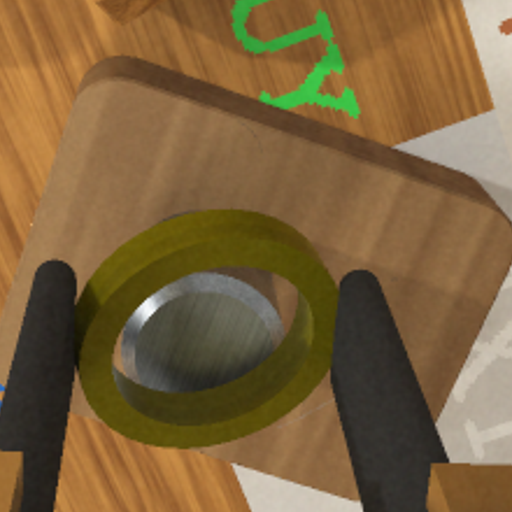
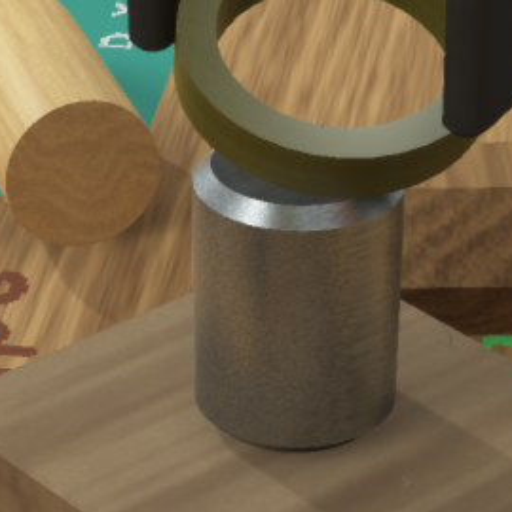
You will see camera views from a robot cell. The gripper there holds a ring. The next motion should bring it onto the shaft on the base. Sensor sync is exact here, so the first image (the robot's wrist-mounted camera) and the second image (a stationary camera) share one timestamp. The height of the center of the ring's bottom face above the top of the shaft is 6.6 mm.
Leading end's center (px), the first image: (201,317)
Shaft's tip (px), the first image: (204,356)
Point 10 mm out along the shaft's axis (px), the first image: (206,388)
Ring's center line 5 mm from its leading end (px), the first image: (211,341)
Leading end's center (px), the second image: (333,77)
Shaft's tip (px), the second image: (299,163)
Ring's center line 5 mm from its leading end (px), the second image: (337,45)
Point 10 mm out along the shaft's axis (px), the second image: (300,80)
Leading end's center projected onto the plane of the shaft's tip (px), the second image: (331,130)
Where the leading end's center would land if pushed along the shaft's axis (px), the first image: (200,298)
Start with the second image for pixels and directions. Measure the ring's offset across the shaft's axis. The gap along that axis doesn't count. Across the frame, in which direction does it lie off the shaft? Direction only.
right
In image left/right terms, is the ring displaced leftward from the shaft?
No
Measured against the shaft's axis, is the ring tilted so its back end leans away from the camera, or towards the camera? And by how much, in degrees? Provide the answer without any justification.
Towards, 21°
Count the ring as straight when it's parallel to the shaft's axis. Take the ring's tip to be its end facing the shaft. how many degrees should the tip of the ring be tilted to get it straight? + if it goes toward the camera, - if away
+21°
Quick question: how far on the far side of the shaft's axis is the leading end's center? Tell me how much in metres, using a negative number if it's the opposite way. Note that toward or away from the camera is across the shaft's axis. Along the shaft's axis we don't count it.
+0.0082
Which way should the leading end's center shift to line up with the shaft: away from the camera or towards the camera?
Towards
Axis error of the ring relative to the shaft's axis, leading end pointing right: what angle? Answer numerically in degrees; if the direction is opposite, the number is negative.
-5
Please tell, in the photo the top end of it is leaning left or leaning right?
right
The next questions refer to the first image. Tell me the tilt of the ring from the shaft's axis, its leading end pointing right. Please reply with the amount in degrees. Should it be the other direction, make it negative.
-12
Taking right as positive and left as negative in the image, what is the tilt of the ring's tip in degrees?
-12°
